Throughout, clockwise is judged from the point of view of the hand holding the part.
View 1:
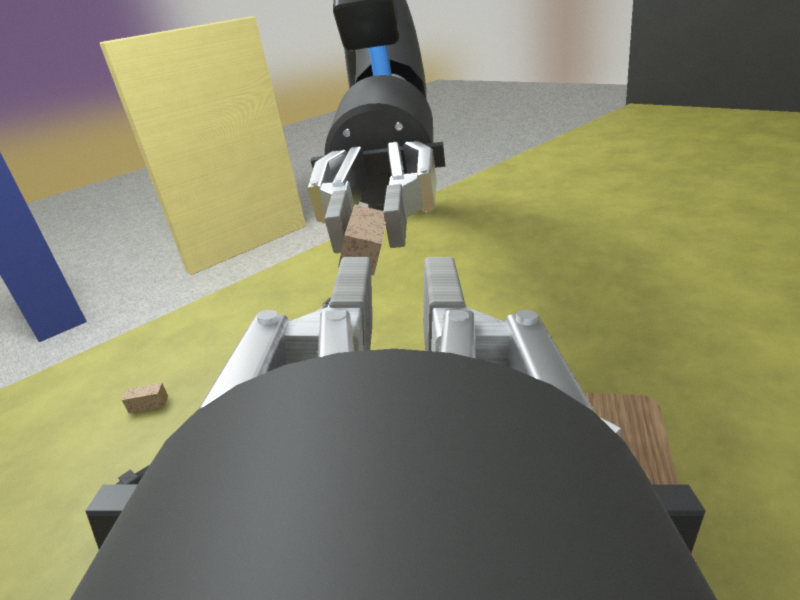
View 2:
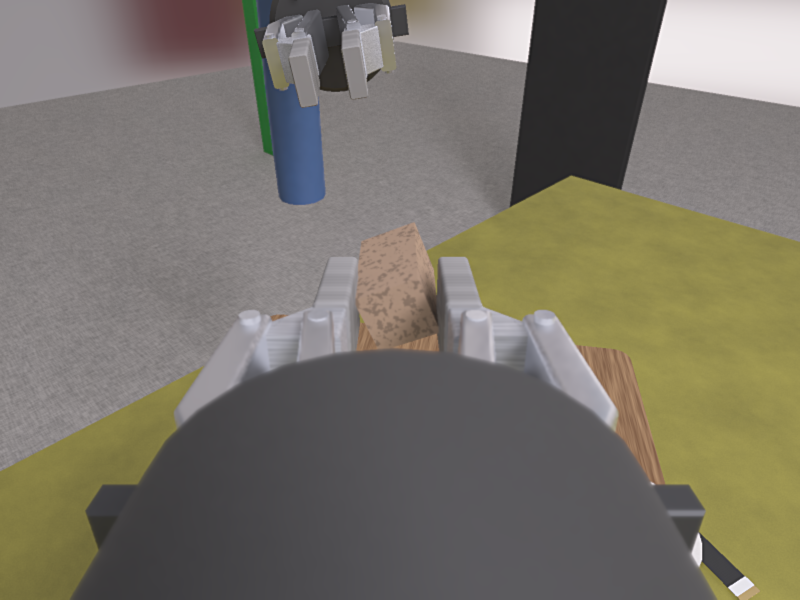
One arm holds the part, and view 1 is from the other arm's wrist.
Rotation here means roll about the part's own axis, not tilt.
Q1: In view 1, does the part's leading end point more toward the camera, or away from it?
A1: toward
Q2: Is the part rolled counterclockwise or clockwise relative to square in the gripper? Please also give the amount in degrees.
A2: 21.4° counterclockwise
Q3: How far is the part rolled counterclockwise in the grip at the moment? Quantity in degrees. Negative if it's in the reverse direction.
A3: +21.4
